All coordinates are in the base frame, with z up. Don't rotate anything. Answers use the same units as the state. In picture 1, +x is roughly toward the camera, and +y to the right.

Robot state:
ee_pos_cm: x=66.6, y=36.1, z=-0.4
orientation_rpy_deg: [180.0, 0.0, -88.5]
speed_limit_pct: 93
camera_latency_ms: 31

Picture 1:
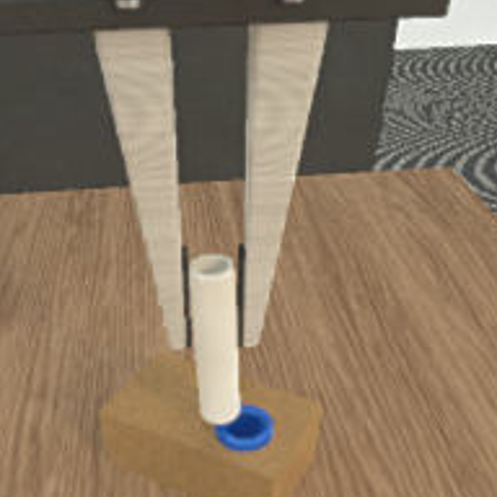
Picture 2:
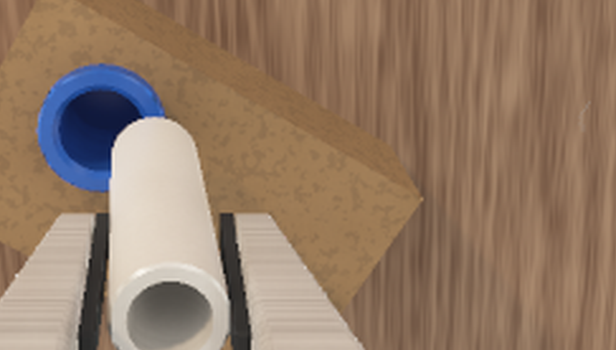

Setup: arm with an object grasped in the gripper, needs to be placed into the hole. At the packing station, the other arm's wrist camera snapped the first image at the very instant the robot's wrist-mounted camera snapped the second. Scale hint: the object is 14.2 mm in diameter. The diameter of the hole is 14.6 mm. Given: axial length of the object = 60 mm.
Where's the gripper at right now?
x=66.6, y=36.1, z=-0.4
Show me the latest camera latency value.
31 ms
